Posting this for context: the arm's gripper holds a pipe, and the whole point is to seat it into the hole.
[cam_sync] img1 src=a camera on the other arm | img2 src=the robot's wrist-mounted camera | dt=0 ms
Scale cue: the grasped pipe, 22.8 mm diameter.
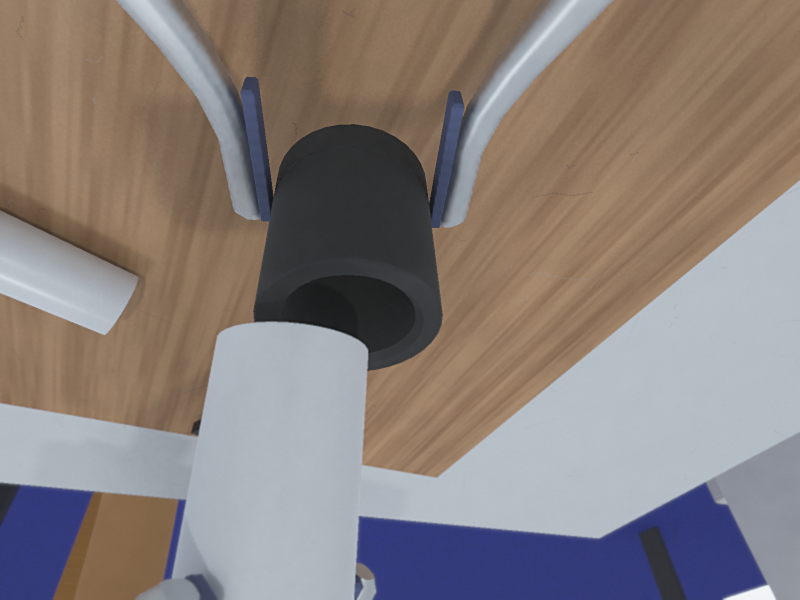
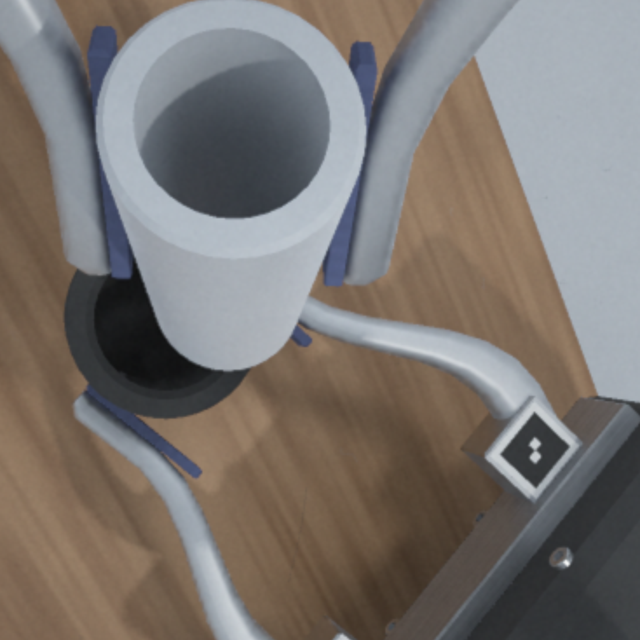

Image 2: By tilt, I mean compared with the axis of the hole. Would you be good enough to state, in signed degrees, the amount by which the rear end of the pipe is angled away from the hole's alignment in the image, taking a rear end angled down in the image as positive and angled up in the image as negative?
-12°

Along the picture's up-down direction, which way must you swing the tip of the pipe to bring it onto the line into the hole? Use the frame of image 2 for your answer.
Upward

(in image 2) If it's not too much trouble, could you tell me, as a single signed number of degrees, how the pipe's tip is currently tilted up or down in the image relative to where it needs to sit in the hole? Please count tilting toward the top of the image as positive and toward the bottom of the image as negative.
-12°

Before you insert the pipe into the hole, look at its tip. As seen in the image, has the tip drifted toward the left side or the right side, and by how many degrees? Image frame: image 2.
The right side, 10 degrees

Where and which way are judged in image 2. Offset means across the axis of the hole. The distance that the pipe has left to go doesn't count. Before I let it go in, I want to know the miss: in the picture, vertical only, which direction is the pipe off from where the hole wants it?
Up

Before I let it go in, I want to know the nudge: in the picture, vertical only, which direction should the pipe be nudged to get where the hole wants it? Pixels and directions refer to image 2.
Down

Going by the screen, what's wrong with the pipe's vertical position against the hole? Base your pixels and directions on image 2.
It's high

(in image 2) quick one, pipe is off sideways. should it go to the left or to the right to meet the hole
to the left

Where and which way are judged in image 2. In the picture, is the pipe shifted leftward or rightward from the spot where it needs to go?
It's shifted rightward.
